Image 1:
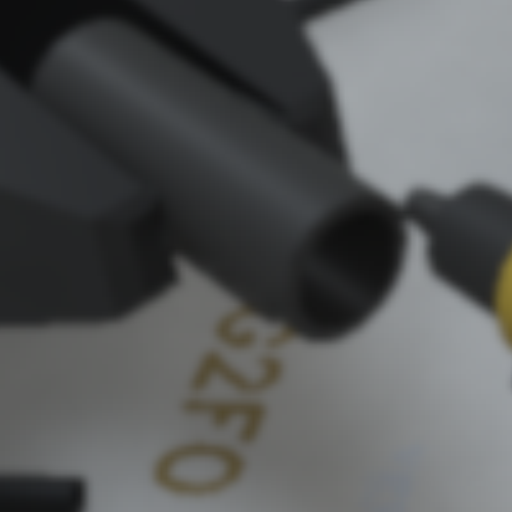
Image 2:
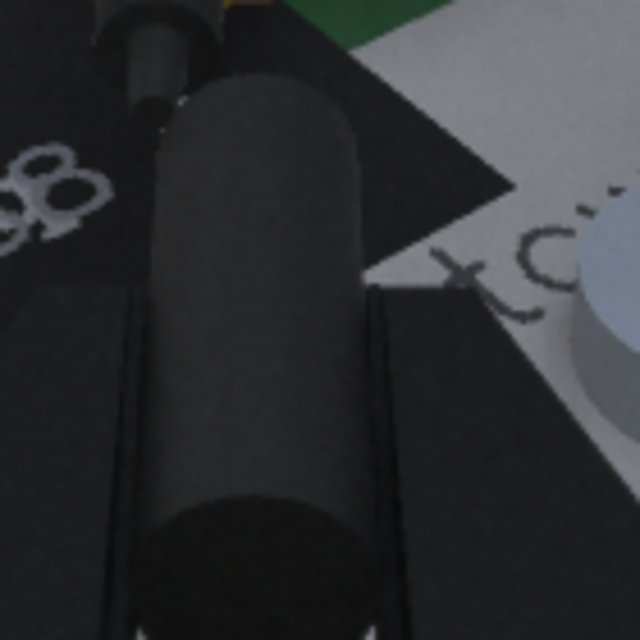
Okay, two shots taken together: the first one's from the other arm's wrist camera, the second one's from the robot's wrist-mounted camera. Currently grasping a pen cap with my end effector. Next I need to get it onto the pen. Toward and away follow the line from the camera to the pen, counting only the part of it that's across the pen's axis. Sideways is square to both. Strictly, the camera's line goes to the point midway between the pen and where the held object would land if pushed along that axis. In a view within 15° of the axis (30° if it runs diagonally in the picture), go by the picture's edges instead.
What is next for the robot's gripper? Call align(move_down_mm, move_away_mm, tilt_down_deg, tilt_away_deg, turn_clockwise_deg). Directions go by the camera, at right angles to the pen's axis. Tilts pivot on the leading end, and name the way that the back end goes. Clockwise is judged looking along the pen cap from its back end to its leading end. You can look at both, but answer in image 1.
align(-7.5, 2.2, 2, 2, 0)
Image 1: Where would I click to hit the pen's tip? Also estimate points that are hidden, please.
[414, 202]
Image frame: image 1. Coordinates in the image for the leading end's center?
[348, 269]
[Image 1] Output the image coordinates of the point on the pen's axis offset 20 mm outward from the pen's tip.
[270, 119]
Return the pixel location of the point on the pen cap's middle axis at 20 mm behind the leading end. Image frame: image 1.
[206, 170]
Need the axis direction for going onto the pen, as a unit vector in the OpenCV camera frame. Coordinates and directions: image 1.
[0.66, 0.23, -0.72]
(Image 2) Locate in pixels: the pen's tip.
[153, 113]
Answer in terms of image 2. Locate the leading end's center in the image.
[257, 154]
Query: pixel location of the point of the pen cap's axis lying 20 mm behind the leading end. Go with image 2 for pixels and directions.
[256, 356]
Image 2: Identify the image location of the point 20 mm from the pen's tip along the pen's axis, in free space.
[140, 325]
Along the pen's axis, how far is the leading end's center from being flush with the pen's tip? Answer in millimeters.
0.7 mm
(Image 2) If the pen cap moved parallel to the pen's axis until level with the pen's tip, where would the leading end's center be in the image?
[257, 147]
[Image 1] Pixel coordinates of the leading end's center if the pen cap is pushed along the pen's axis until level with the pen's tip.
[354, 272]
